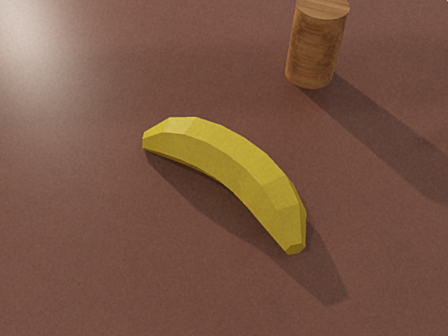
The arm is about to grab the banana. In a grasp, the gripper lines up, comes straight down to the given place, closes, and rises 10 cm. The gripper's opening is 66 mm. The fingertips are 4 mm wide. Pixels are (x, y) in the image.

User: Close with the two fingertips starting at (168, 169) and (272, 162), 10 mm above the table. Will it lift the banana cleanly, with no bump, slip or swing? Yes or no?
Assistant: Yes
